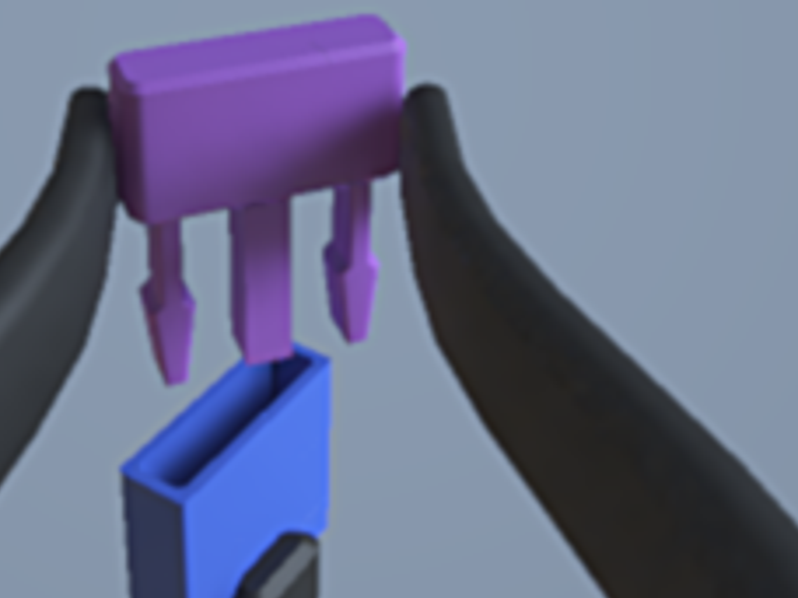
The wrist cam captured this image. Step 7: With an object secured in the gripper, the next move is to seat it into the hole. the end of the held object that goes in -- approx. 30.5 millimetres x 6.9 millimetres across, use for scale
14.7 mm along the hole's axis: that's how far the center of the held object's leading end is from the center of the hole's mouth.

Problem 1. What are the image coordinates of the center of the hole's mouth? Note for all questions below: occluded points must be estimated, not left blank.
(230, 411)
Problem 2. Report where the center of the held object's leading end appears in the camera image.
(260, 346)
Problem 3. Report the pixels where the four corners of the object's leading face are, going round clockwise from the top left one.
(151, 354), (349, 309), (368, 340), (165, 387)
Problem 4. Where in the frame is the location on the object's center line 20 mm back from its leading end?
(259, 218)
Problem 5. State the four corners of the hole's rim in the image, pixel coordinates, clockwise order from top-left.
(134, 467), (273, 340), (318, 360), (181, 492)
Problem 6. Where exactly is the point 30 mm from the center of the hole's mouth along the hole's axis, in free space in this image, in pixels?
(227, 230)
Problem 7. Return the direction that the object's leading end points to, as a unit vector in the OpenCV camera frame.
[-0.01, 0.88, 0.47]
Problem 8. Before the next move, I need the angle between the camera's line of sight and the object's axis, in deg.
51
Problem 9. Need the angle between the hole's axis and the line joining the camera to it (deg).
48
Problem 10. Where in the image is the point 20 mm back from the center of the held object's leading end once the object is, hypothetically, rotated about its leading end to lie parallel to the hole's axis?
(259, 218)
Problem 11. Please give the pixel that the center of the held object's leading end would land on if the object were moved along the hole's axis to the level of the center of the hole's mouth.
(261, 433)
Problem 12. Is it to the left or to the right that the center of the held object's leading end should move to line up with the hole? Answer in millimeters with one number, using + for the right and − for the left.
-4.1
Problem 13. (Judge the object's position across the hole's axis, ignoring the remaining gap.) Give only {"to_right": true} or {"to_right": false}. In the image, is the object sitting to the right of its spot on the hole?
{"to_right": true}
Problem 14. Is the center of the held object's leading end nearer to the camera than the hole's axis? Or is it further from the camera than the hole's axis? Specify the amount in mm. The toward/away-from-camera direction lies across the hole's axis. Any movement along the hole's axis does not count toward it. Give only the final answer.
4.5 mm nearer
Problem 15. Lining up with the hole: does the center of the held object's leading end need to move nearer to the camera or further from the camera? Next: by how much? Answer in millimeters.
4.5 mm further
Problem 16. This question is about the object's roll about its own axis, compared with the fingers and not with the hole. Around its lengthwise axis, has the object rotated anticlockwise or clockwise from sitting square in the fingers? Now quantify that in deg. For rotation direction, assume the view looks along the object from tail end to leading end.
19 degrees anticlockwise
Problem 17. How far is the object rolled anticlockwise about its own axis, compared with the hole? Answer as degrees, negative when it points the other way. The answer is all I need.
-35
